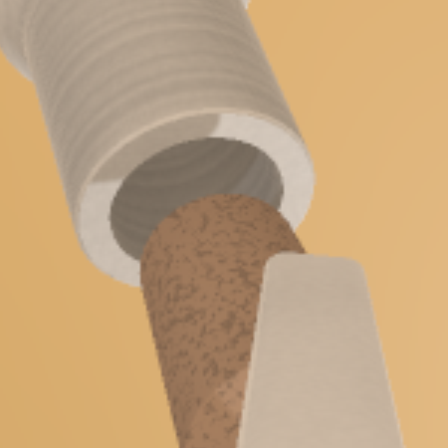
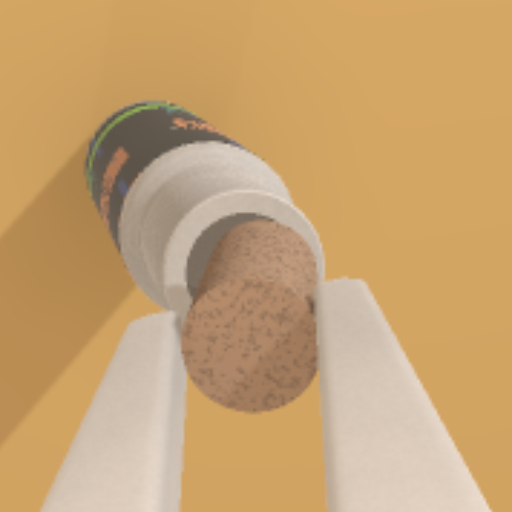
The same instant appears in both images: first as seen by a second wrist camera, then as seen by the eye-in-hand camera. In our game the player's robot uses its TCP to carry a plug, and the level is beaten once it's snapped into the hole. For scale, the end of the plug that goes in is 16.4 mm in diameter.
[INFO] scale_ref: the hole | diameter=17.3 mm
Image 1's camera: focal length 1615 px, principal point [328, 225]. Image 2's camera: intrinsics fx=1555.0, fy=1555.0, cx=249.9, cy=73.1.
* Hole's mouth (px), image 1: [197, 205]
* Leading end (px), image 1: [219, 264]
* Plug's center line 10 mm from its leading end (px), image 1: [242, 321]
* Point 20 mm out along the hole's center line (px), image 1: [252, 358]
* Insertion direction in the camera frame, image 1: [-0.30, -0.68, 0.67]
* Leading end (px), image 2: [262, 272]
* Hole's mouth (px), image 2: [244, 271]
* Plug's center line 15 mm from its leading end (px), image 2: [257, 309]
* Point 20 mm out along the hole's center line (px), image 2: [270, 300]
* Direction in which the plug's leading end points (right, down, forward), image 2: [0.06, -0.19, 0.98]
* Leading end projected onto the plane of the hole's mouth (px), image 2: [254, 263]
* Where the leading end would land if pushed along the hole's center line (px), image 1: [203, 217]
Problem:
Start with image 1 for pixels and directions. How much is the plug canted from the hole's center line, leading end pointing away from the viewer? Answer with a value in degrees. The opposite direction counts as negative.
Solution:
15.1
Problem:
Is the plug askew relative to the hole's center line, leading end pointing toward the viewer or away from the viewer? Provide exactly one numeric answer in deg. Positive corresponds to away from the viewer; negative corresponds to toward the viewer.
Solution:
15.1
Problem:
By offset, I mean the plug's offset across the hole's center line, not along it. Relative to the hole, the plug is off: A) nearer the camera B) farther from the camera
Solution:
B
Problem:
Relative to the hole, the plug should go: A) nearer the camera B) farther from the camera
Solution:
A
